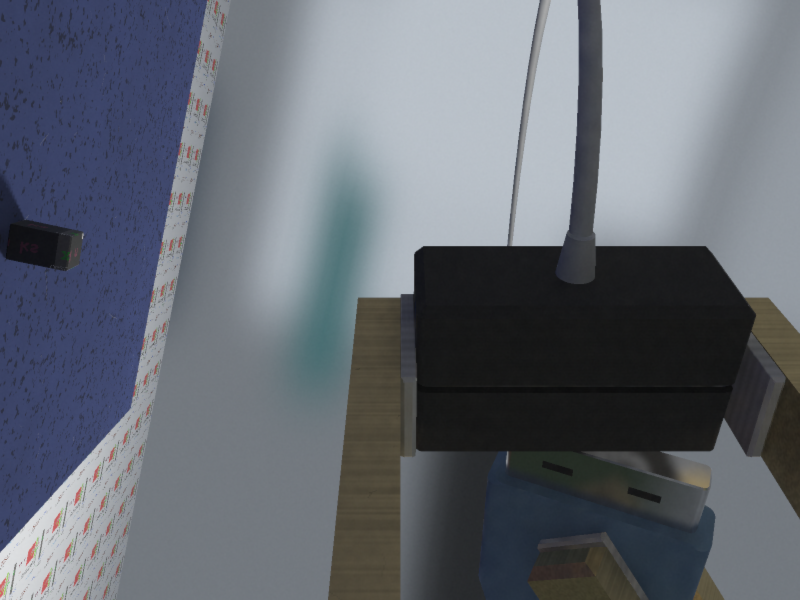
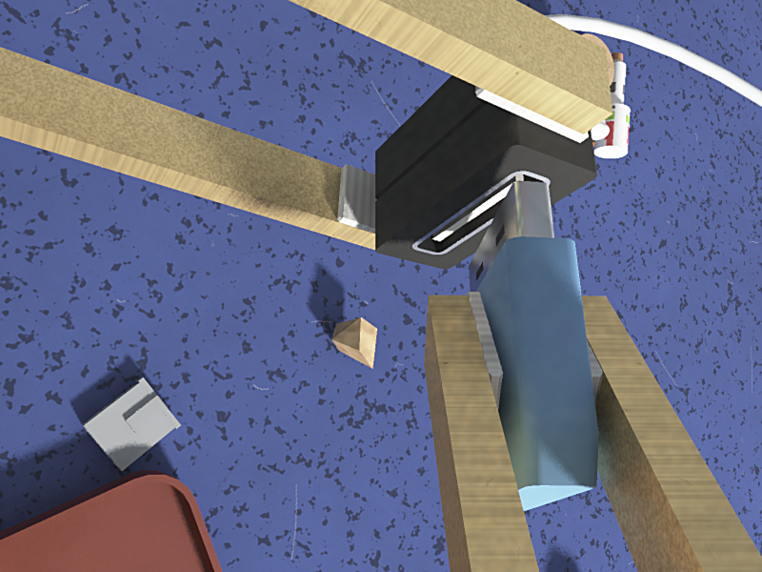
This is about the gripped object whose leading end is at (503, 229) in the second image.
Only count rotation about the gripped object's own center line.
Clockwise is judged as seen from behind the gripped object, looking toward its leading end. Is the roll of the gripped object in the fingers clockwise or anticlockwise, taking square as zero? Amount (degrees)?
Clockwise, 4 degrees
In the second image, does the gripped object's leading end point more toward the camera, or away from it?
Away
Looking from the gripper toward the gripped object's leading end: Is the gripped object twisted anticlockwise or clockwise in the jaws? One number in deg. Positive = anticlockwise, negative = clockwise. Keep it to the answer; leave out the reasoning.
-4
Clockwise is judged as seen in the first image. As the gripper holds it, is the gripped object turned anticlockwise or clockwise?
Anticlockwise
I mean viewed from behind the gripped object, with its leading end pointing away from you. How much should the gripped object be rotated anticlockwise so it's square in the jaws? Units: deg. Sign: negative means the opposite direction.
+4
